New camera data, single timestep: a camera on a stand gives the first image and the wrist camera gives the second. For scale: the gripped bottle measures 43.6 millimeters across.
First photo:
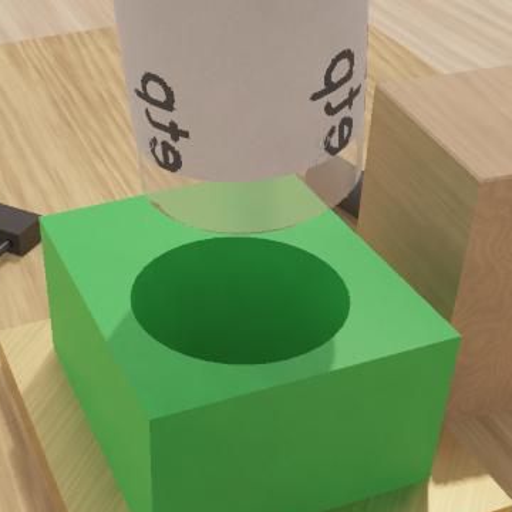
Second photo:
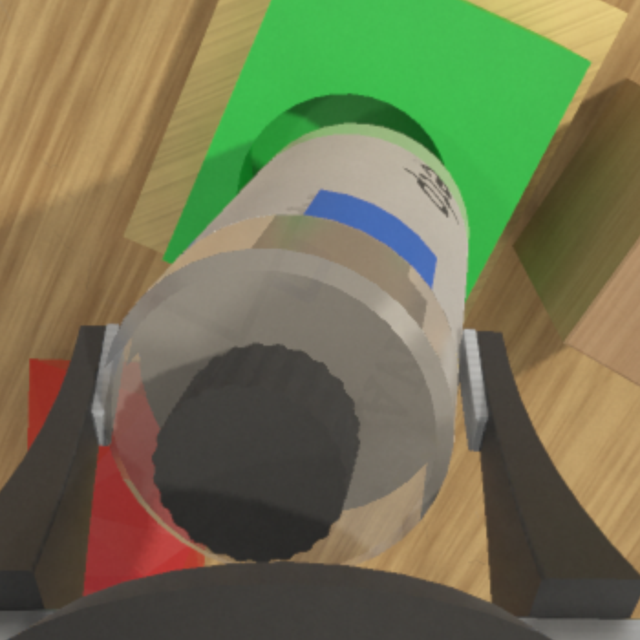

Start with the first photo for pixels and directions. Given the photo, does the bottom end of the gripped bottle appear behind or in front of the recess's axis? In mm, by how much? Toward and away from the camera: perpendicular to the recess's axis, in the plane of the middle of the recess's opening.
2.4 mm behind
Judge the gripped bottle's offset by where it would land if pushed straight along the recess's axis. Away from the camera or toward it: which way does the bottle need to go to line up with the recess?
toward
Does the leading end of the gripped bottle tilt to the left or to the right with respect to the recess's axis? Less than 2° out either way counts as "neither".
Right
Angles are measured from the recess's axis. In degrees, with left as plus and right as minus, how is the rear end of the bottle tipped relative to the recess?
+5°
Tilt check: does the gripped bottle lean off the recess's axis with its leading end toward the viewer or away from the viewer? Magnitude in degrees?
6° away
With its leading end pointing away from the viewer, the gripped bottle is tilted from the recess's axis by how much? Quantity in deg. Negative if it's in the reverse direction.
6
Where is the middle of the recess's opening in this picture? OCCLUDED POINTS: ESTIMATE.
(238, 295)
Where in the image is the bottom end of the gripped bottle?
(249, 173)
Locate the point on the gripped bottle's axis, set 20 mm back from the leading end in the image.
(244, 82)
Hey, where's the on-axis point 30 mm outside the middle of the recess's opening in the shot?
(243, 171)
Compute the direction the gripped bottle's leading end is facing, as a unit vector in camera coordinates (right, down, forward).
[0.15, 0.72, 0.68]
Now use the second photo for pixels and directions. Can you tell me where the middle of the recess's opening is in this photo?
(343, 200)
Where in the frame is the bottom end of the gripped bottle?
(356, 232)
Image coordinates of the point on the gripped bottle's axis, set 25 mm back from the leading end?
(339, 271)
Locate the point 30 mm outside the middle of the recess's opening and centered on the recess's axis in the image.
(343, 238)
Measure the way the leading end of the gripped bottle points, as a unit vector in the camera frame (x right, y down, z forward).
[0.18, -0.31, 0.94]
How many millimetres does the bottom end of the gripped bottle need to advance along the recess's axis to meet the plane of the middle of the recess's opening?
28.2 mm
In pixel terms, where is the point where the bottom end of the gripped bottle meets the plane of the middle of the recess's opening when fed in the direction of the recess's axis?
(354, 197)
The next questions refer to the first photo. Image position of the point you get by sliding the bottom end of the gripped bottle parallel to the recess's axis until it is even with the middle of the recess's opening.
(244, 288)
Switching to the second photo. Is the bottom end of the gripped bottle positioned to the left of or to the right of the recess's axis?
Right
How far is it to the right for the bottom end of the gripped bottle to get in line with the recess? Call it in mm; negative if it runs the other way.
-2.6
